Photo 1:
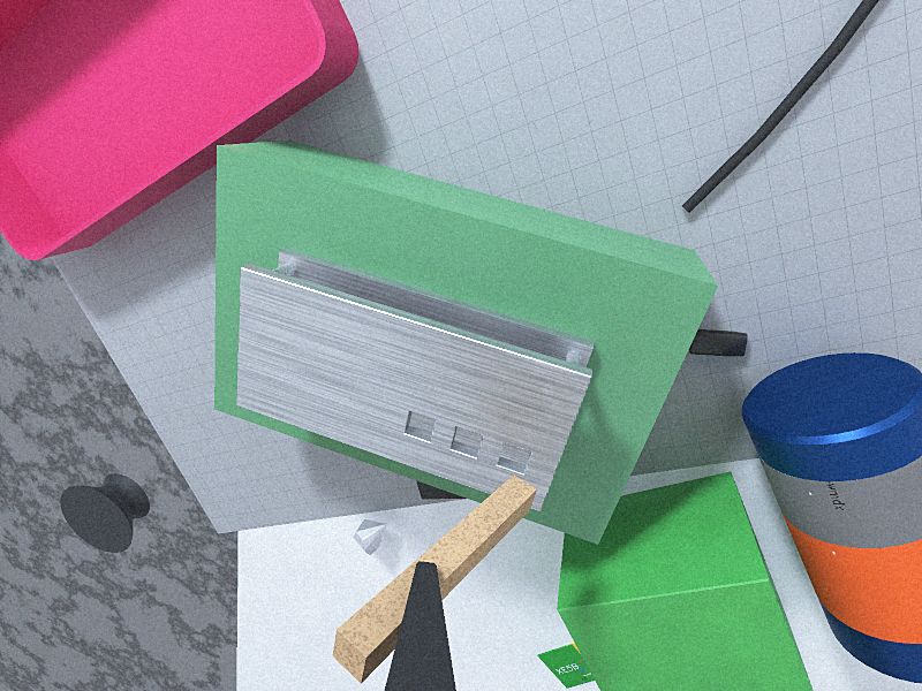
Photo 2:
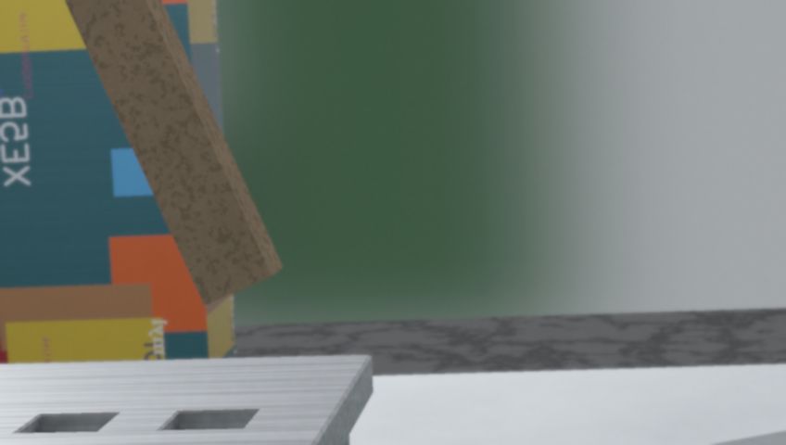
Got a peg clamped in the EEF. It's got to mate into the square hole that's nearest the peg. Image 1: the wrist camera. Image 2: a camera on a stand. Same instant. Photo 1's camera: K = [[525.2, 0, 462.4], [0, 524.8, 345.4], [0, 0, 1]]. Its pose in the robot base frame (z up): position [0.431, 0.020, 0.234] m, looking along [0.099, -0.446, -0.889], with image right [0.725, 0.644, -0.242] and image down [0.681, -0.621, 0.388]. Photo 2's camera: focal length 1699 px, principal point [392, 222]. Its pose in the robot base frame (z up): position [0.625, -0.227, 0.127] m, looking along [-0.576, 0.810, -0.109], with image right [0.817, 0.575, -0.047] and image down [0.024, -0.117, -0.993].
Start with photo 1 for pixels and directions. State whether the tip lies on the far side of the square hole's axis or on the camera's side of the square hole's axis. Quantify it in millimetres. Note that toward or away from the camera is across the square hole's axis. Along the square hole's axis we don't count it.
Far side, 0.1 mm
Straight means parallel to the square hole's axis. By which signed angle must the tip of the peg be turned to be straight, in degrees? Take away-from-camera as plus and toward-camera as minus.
-2°
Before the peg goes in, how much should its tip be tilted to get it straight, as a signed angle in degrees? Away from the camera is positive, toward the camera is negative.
-2°
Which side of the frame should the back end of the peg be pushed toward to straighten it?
Right
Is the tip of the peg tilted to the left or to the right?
The tip is tilted to the right.
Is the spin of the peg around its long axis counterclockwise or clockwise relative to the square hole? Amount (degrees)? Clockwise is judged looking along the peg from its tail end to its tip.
Counterclockwise, 1 degree
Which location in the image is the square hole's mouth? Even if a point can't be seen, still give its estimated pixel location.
[514, 458]
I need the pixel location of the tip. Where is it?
[521, 492]
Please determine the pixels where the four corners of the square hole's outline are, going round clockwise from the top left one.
[503, 443], [531, 452], [524, 474], [496, 465]
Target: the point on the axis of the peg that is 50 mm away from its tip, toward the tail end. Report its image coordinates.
[424, 585]
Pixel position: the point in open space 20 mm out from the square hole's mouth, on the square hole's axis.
[504, 495]
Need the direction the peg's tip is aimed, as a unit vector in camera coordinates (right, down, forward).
[0.57, -0.24, 0.78]
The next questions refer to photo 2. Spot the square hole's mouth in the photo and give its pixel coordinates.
[209, 419]
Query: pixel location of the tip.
[244, 286]
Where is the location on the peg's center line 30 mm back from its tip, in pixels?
[140, 57]
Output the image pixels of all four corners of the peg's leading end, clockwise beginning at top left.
[204, 305], [218, 295], [282, 267], [271, 276]
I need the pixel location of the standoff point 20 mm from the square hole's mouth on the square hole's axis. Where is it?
[199, 256]
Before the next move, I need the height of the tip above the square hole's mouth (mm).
16.1 mm
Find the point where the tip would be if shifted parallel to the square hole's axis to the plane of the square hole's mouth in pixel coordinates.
[251, 417]
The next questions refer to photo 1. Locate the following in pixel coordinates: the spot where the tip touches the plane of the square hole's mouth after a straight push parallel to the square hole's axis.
[528, 463]
